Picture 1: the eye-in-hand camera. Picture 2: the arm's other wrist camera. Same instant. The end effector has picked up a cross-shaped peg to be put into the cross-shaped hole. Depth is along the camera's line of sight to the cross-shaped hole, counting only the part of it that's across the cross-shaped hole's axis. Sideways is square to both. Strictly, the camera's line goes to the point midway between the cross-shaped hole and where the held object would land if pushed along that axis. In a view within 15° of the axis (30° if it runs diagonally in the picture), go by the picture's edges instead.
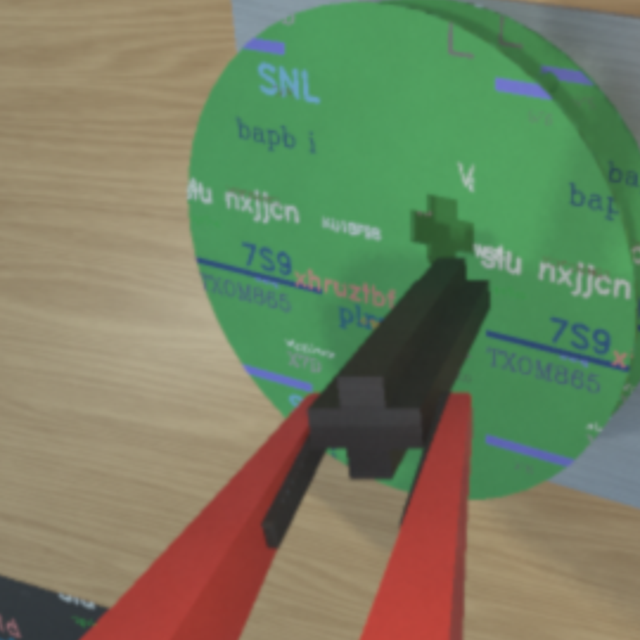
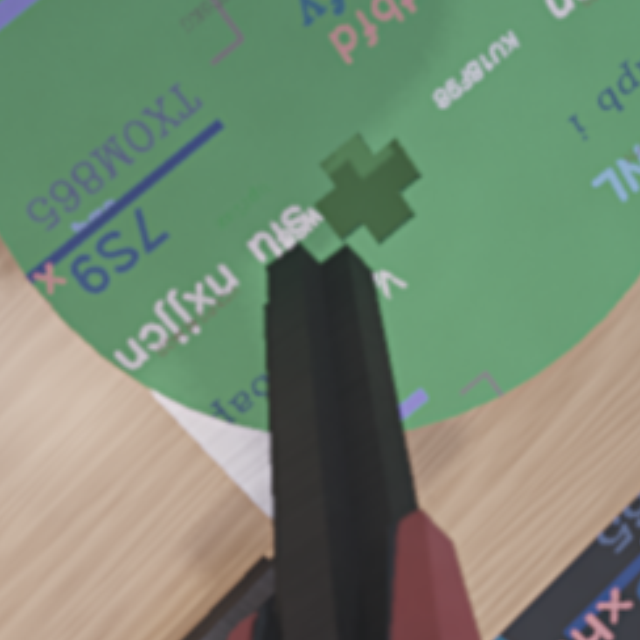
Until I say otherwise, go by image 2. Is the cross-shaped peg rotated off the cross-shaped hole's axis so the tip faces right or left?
Right
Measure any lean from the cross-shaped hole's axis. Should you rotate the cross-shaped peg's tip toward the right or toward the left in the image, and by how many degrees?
Toward the left, 12°
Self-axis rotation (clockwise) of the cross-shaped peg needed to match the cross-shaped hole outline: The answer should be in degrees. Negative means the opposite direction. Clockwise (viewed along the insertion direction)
6
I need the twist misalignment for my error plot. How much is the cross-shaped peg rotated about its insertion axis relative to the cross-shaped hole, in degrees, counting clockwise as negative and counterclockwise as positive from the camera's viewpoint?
6°
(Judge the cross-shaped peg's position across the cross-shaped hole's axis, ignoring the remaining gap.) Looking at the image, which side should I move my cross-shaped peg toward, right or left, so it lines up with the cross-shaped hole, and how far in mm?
Right, 16.8 mm
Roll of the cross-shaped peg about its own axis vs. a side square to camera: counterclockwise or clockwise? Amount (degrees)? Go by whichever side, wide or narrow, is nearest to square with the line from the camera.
Counterclockwise, 35°
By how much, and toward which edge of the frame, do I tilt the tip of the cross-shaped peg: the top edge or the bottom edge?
17° toward the bottom edge
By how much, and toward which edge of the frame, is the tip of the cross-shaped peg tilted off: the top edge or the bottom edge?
17° toward the top edge
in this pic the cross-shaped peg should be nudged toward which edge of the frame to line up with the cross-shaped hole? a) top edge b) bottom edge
a
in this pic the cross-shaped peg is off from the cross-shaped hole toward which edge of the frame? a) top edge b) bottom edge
b
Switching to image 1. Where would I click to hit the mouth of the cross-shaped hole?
[441, 232]
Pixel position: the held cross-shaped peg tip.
[453, 293]
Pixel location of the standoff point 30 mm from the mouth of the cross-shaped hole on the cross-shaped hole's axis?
[371, 268]
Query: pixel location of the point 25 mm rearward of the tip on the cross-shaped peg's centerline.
[431, 327]
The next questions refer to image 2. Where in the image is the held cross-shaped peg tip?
[317, 287]
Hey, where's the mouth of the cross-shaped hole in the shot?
[368, 190]
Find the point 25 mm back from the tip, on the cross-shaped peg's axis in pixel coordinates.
[330, 394]
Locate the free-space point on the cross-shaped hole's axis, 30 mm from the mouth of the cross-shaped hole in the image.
[434, 227]
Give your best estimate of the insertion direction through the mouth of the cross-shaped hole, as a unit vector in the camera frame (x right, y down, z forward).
[-0.32, -0.33, 0.89]
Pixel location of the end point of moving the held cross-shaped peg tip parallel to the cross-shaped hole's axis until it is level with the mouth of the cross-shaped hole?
[274, 247]
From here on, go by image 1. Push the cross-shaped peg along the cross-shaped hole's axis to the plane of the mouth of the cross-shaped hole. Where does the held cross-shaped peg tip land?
[508, 258]
